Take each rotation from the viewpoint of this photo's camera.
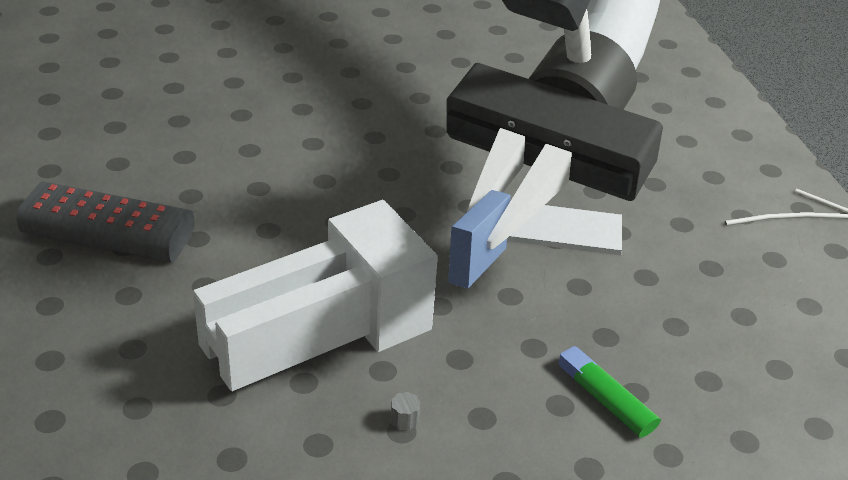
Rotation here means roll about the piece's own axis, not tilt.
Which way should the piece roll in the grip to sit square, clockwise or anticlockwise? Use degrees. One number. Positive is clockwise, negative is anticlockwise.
5
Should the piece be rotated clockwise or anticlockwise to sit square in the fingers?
Clockwise
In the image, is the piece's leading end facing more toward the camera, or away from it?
Toward
